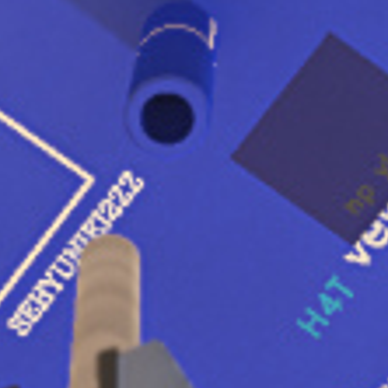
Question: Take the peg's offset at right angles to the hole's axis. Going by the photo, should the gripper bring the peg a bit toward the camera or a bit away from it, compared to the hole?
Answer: A bit away from the camera, 1.6 mm.
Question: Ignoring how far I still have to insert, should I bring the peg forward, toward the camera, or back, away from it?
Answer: I should bring it back.
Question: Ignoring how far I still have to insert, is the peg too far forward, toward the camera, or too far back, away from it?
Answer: It's too far forward.
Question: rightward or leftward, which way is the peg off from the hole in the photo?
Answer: leftward
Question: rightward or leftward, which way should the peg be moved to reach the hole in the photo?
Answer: rightward
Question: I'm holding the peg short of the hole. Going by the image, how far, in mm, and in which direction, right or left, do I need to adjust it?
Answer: 2.7 mm, right
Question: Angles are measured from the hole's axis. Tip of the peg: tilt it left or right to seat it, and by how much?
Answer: Right by 3°
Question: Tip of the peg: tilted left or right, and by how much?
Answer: Left by 3°
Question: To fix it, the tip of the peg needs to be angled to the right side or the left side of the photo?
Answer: It needs to be angled to the right side.
